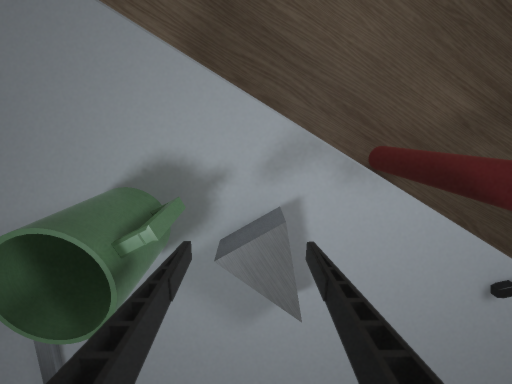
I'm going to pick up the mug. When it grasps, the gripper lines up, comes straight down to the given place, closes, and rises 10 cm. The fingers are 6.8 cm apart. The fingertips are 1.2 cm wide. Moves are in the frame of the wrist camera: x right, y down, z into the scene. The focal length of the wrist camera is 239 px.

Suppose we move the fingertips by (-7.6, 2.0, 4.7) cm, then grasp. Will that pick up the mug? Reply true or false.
true

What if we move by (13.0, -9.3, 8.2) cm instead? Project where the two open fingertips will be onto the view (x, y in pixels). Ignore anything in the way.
(354, 129) and (426, 130)

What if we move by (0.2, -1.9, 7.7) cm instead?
(216, 209) and (290, 209)

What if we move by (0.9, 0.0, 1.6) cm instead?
(211, 244) and (314, 244)

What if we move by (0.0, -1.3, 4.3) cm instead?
(206, 219) and (294, 220)
